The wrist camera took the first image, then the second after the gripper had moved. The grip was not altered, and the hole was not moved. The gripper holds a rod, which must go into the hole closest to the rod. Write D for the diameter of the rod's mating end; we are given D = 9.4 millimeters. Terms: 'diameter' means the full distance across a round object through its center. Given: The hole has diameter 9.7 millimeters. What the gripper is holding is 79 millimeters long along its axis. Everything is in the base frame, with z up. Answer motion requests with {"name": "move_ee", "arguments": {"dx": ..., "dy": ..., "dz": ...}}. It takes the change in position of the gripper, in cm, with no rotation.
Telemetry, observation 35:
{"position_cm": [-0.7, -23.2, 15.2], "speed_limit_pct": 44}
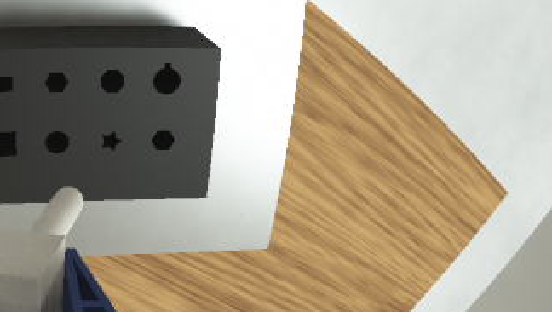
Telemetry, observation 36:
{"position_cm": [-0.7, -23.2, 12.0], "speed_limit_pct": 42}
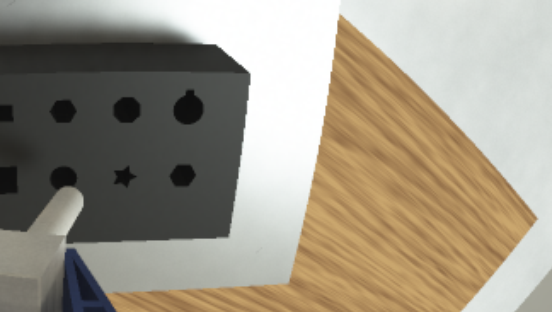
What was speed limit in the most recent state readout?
42%

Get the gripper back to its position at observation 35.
{"name": "move_ee", "arguments": {"dx": 0.0, "dy": 0.0, "dz": 3.2}}

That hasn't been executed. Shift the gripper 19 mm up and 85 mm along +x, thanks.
{"name": "move_ee", "arguments": {"dx": 8.5, "dy": 0.0, "dz": 1.9}}
